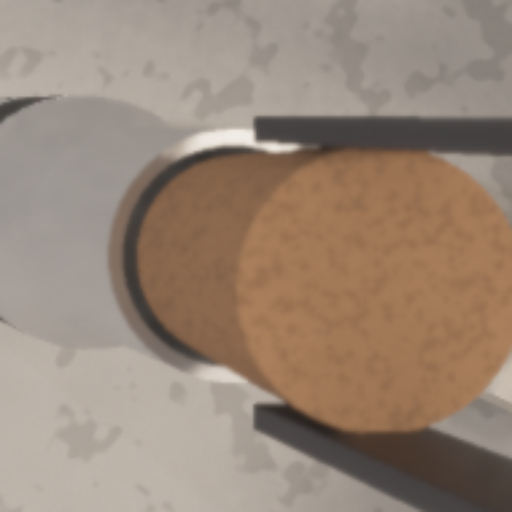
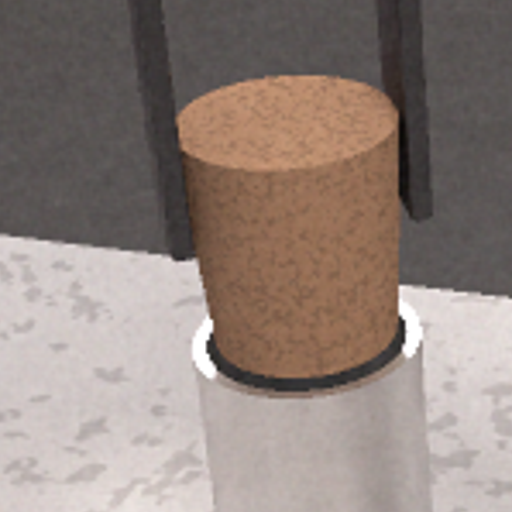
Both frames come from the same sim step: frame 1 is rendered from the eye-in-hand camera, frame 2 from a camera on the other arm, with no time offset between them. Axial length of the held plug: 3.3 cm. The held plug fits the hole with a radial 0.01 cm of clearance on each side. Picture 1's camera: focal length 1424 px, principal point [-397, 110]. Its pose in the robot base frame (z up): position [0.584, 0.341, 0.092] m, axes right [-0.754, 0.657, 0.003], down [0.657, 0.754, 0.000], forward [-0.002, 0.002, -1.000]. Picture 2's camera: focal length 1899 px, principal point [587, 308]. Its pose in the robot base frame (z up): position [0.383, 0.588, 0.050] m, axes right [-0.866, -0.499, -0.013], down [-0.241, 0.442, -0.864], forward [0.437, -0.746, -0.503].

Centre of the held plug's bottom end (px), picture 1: [238, 257]
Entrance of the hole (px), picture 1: [234, 256]
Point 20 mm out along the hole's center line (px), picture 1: [312, 274]
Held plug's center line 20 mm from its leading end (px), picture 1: [318, 275]
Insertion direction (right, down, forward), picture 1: [0.00, 0.00, 1.00]
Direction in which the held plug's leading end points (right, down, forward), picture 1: [-0.01, 0.00, 1.00]
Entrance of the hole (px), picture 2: [307, 337]
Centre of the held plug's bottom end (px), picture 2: [306, 329]
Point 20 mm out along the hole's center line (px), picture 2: [294, 212]
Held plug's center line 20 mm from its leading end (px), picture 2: [294, 204]
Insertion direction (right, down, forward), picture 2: [0.01, 0.86, 0.50]
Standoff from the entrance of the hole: 1 mm
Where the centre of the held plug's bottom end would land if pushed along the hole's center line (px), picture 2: [307, 337]
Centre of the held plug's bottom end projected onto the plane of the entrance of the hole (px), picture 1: [233, 255]
